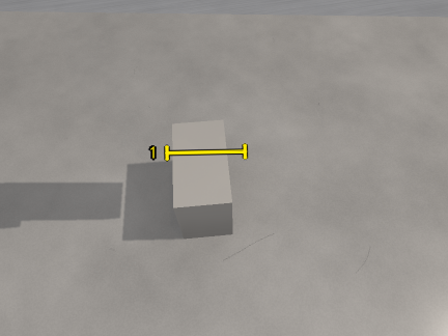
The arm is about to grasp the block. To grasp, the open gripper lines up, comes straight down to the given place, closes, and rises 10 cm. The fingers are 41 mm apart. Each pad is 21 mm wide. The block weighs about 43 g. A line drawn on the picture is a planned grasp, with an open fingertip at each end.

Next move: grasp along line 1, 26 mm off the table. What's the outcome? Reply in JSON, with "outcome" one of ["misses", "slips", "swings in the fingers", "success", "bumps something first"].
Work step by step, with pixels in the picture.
Open fingertips: (167, 153) and (245, 151)
Way in: clear.
The fingers overlap it by 12 mm from their tips.
Width at the pads: 26 mm
Once gripped, the pads press on it head-on.
Weight: about 43 g
Center of mass: (203, 180), 14 mm horizontally from the middle of where it's gripped
The pads can hold that.
Answer: {"outcome": "success"}
